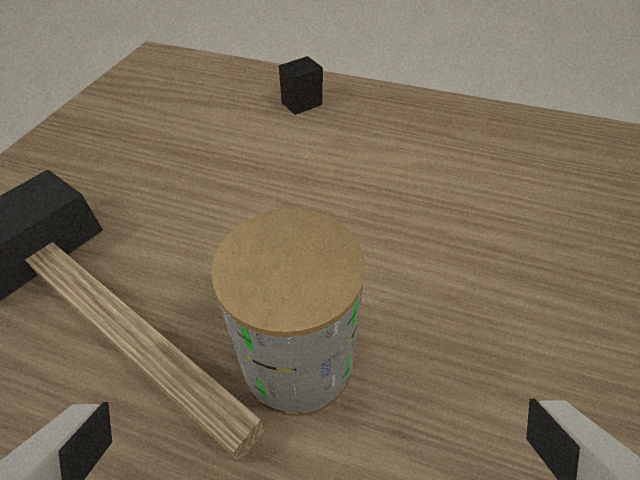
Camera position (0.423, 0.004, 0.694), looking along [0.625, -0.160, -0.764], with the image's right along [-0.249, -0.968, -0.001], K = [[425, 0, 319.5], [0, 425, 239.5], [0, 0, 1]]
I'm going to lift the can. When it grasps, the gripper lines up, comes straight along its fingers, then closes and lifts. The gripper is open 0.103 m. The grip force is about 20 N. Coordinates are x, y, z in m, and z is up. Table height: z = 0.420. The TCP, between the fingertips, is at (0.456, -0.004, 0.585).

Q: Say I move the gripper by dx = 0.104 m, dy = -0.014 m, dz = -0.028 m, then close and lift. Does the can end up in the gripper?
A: No

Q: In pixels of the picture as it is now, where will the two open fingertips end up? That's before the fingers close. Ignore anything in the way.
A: (179, 203) and (405, 201)

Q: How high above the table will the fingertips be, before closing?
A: 0.137 m

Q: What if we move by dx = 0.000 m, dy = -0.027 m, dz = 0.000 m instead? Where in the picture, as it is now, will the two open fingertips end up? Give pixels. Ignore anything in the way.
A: (220, 394) and (620, 391)

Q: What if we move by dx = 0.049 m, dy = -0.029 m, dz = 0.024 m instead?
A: (196, 195) and (554, 192)

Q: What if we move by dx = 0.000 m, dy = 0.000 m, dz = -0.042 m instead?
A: (159, 462) and (479, 460)

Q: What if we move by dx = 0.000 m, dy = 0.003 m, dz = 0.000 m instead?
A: (99, 424) and (517, 421)

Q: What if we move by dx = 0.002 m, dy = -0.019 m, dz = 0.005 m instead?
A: (185, 388) and (600, 385)

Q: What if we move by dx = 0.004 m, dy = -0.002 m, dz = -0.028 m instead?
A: (154, 434) and (492, 431)

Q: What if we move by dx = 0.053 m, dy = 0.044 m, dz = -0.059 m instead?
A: (62, 366) and (310, 364)
